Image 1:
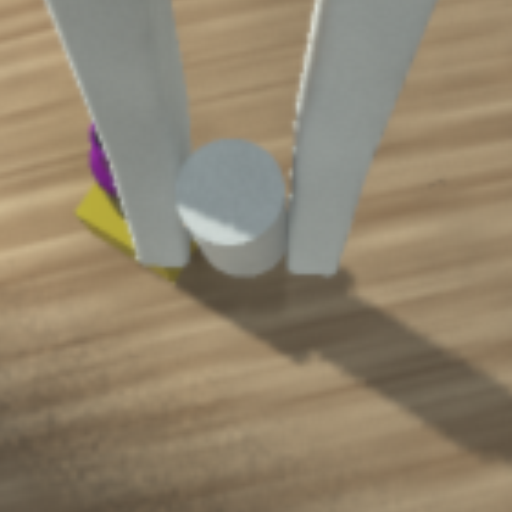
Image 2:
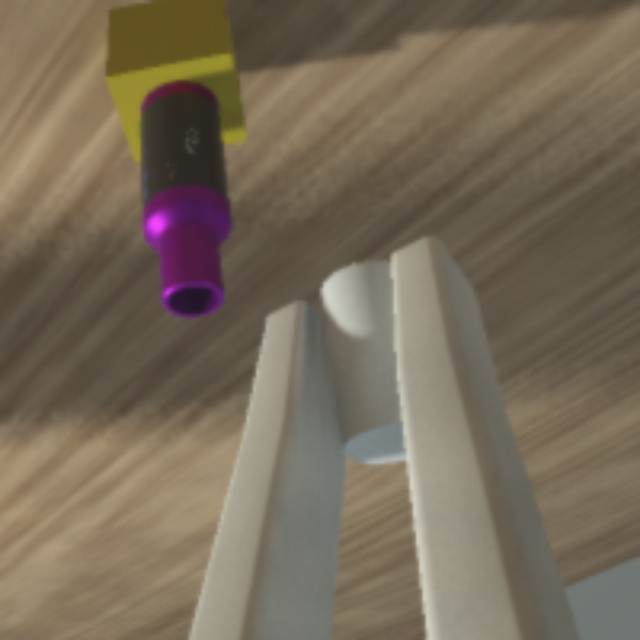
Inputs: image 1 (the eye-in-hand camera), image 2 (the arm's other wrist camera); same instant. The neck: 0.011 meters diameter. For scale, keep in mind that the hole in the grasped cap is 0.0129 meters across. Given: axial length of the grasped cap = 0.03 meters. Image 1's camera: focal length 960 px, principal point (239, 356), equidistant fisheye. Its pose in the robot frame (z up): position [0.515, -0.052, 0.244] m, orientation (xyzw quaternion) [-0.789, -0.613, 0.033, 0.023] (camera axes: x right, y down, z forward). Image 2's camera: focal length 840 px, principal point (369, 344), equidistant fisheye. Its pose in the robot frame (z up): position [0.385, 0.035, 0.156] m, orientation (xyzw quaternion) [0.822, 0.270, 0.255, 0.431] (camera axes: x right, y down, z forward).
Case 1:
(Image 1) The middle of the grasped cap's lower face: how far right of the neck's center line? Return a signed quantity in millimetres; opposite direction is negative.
16.4
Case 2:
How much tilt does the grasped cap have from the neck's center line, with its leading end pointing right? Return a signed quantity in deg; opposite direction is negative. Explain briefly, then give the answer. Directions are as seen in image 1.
Leading end at (244, 232)
30 mm back along its center line: (229, 191)
If it were straight, that would be at (240, 191)
The difference has a component of 10.3 px left
At about 6.65 px/mm, that's 10.3 / 6.65 = 1.5 mm
Its back end leans asin(1.5 / 30) = 3° that way, so its leading end points right
Final answer: 3
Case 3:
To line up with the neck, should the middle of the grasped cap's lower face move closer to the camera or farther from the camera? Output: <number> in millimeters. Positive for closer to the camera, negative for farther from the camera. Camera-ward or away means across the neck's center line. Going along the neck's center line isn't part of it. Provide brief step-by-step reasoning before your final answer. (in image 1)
Image 1: leading end at (244, 232), neck at (117, 132)
Image 2: leading end at (367, 286), neck at (193, 300)
Let g be the gap along the axis, d the offset away from image 1's camera, and s the offset to the right in image 1
s ≈ 16.4 mm
In image 1 it looks -26.1 mm out along the axis: 0.34 g + 0.93 d - 0.13 s = -26.1
In image 2 it looks 0.2 mm out along the axis: 0.82 g - 0.3 d - 0.49 s = 0.2
Solving: g = 0.5 mm, d = -26.0 mm
Final answer: -26.0
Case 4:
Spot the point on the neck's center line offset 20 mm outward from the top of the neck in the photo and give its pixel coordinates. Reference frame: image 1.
(100, 96)
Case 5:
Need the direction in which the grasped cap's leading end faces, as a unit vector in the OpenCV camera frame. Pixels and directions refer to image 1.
[0.08, 0.08, 0.99]
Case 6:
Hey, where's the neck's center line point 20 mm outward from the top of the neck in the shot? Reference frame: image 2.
(203, 402)
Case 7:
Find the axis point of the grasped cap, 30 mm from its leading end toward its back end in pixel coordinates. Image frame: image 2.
(393, 442)
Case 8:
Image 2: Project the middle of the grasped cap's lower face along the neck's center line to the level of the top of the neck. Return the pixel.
(366, 284)
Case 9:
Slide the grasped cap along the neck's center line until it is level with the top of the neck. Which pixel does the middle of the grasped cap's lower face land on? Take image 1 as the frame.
(244, 232)
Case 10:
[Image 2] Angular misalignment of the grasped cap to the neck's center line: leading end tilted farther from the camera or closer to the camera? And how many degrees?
Closer, 2°
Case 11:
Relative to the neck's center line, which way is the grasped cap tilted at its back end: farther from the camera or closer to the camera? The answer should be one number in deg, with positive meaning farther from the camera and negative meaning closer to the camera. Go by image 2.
2
